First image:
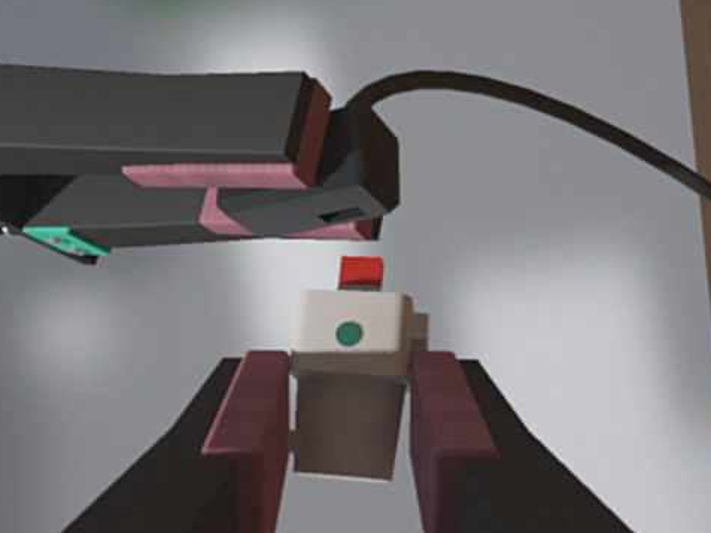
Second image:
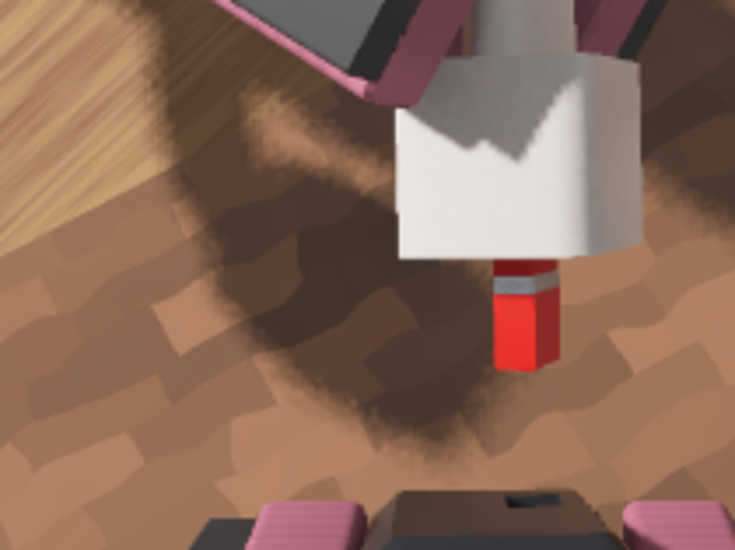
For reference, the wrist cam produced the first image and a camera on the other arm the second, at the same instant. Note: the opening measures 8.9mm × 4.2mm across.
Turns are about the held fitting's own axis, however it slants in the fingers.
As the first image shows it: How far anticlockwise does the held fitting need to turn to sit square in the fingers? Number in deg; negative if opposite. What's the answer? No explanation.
-8

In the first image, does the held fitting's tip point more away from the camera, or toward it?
away

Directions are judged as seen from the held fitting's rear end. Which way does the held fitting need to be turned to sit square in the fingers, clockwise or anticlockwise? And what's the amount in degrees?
clockwise, 8 deg

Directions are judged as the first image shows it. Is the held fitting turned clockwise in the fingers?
no
